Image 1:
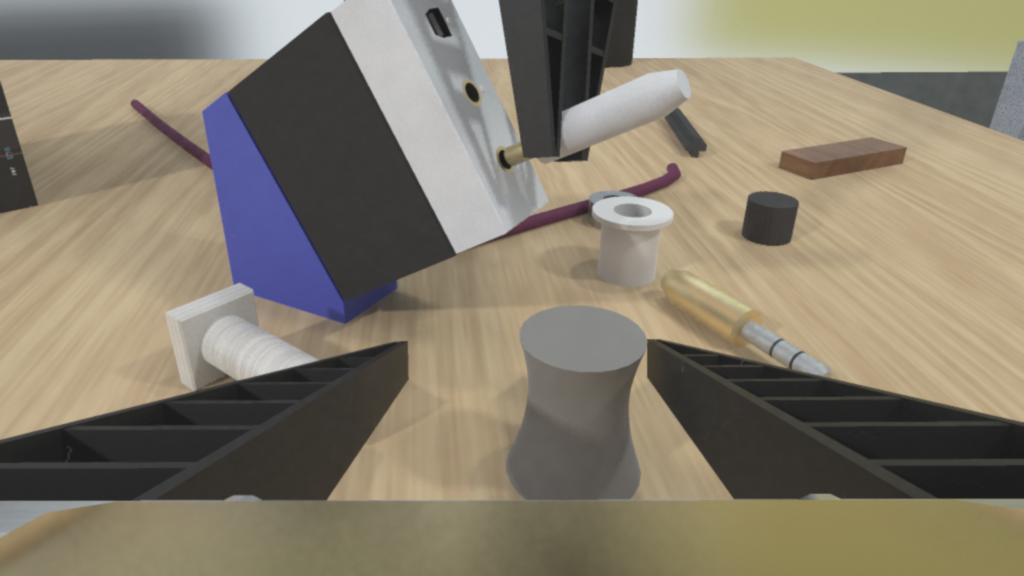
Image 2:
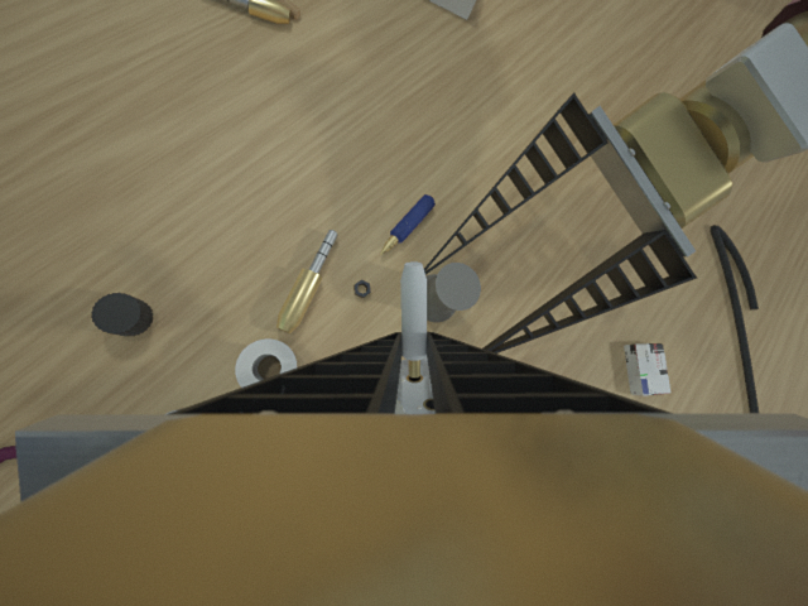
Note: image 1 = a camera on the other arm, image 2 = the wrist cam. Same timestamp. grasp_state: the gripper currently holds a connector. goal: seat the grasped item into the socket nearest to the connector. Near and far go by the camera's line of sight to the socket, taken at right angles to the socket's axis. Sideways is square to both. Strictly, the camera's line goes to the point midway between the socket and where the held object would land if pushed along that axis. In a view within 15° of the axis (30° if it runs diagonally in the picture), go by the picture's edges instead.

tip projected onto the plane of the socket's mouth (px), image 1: (505, 159)
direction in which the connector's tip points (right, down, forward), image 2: [0.02, 0.94, 0.34]
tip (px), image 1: (508, 157)
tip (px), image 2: (414, 376)
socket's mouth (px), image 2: (414, 378)
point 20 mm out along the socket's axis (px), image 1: (563, 130)
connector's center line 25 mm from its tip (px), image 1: (584, 125)
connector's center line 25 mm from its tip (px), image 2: (414, 325)
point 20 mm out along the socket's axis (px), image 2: (413, 339)
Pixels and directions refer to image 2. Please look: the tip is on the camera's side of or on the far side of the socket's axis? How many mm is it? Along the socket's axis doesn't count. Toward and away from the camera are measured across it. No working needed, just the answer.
0.1 mm to the camera's side
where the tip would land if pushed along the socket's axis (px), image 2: (414, 378)
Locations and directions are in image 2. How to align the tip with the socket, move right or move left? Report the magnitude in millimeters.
0.0 mm
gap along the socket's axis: 1.2 mm
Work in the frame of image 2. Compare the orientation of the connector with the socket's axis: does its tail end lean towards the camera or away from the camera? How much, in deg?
3° away
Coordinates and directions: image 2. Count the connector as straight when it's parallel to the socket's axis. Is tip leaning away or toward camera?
toward
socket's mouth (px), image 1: (505, 159)
